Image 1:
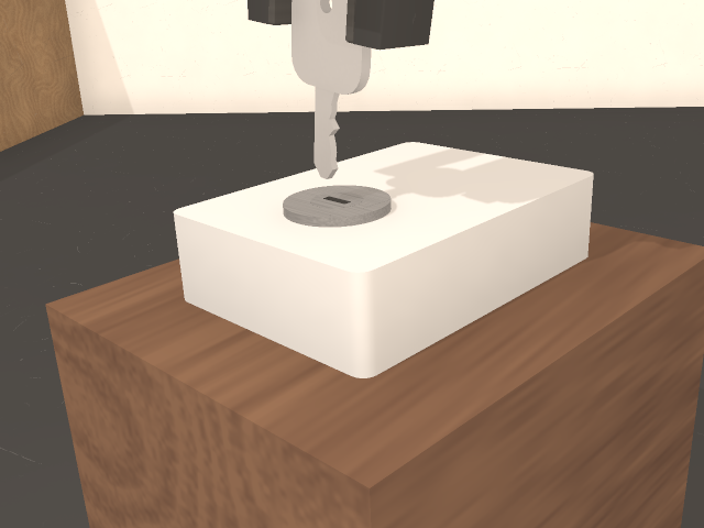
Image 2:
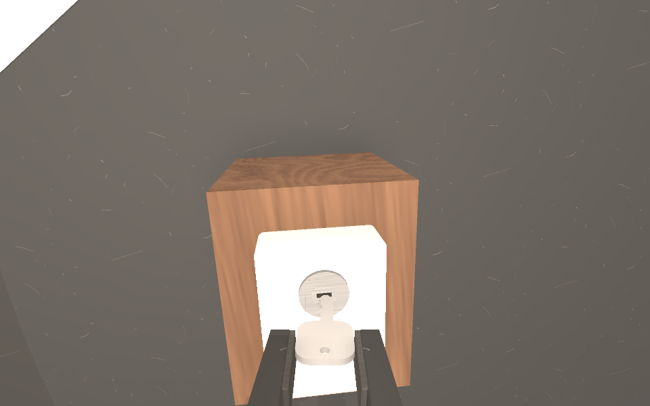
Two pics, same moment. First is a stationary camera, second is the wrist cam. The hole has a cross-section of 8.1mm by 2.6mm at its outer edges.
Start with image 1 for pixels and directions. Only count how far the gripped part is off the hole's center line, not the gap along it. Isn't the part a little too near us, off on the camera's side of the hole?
Yes
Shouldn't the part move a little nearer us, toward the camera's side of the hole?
No
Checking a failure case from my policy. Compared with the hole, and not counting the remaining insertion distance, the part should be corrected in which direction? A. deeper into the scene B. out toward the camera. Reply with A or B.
A
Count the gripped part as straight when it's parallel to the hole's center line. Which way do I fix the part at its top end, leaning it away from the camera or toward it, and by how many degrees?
Away from the camera, 5°
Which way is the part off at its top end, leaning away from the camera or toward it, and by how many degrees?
Toward the camera, 5°
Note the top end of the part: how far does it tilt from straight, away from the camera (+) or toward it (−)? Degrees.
-5°
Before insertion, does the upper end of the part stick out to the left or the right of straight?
right
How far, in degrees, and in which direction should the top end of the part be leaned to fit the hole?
4° to the left
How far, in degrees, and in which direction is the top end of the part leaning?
4° to the right
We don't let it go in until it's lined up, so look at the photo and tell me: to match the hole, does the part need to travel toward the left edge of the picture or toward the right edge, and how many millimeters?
Toward the right edge, 2.3 mm
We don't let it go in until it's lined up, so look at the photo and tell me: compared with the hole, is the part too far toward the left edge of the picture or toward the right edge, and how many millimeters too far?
Toward the left edge, 2.3 mm
